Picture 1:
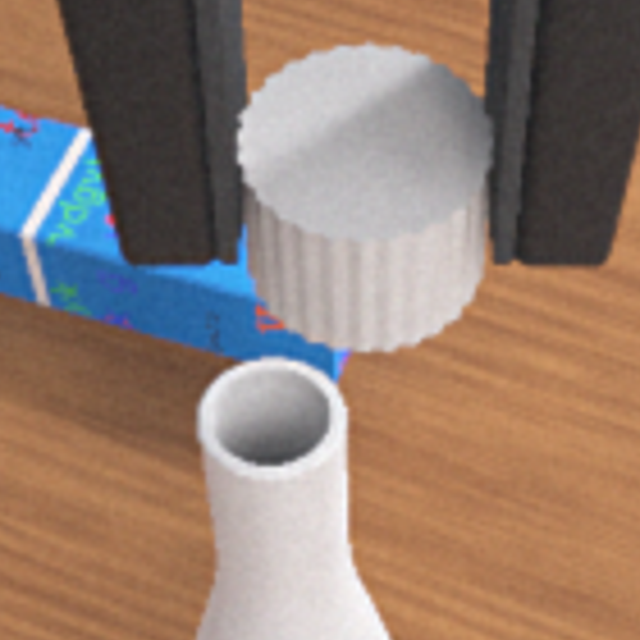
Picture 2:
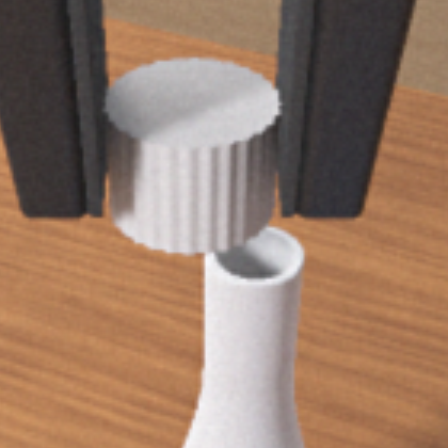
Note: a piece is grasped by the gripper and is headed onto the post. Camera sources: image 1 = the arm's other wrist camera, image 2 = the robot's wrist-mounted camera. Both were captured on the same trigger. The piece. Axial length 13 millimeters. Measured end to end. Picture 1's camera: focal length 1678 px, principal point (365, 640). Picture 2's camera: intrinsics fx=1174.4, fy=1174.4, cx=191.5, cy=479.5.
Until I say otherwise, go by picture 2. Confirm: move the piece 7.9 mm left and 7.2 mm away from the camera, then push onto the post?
Not yet. That move goes the wrong way. Swing the piece's tail end 2° toward the camera, pivoting on its leading end. Shift the piece 7.9 mm right and 7.2 mm away from the camera. Then slide it straight on.
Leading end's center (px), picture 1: (365, 255)
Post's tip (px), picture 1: (271, 416)
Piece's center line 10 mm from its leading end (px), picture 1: (365, 170)
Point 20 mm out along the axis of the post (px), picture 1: (258, 258)
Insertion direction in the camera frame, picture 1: [0.00, 0.48, 0.88]
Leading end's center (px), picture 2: (192, 205)
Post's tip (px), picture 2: (255, 253)
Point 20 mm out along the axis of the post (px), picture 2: (262, 115)
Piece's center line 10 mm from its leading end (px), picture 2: (192, 128)
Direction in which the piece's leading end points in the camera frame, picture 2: [0.00, 0.68, 0.73]
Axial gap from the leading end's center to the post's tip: 12.5 mm
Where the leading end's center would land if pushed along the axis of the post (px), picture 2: (192, 288)
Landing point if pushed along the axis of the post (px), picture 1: (365, 352)
